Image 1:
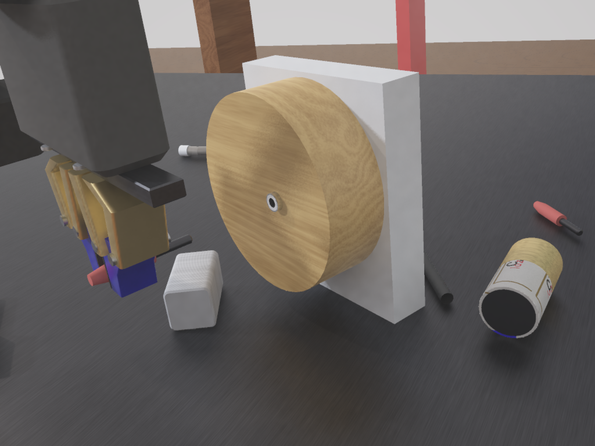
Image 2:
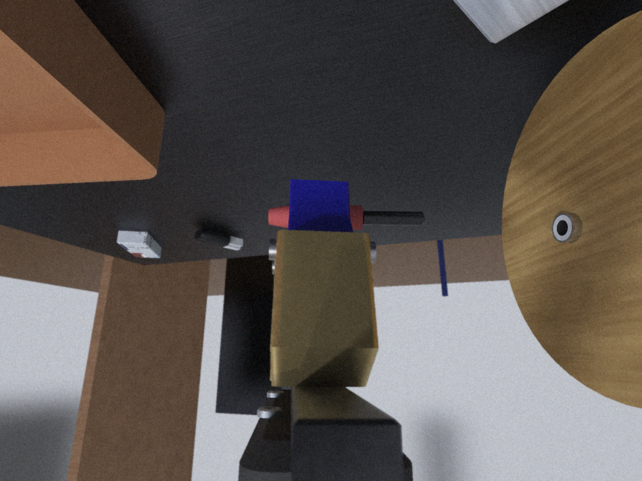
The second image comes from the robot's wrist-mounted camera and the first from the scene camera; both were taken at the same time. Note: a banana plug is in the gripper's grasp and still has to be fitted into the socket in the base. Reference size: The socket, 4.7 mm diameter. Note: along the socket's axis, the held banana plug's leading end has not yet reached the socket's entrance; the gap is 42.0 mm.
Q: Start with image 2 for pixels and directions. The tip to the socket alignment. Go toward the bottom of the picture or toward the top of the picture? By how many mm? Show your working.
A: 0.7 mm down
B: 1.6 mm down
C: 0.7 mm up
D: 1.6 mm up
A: Tip at x=423, y=218, socket at x=562, y=227
Gap along the axis ≈ 42.0 mm
Pushed straight in, it lands at x=561, y=222
Its miss has a component of 5.5 px toward the top of the picture
Scale that way ≈ 3.38 px/mm
Offset = 5.5 / 3.38 = 1.6 mm
Final answer: B
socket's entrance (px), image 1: x=272, y=202
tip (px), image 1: x=190, y=238
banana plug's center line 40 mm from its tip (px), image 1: x=100, y=276
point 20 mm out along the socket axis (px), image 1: x=234, y=217
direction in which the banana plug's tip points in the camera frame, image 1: [0.76, -0.34, 0.55]
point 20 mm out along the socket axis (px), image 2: x=497, y=226
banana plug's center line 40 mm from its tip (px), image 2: x=283, y=216
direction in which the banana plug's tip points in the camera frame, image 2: [1.00, 0.01, 0.04]
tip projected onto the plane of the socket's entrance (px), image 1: x=272, y=206
